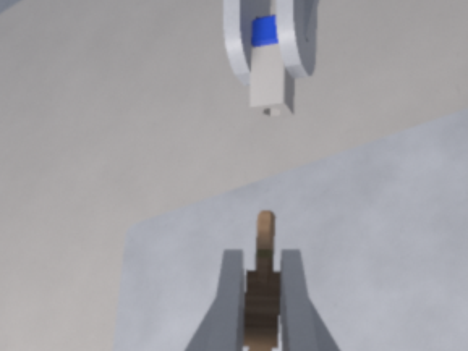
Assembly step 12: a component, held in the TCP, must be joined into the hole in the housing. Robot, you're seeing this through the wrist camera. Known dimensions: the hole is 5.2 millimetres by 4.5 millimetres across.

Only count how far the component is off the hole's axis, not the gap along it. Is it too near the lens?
Yes

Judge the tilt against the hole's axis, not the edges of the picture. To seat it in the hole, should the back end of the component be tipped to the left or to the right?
right

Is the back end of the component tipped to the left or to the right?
left

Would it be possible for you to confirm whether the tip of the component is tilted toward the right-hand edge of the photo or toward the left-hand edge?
It is tilted toward the right-hand edge.

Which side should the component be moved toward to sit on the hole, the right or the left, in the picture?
right

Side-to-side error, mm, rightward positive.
-0.9 mm

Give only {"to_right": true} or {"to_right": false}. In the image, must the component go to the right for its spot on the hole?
{"to_right": true}
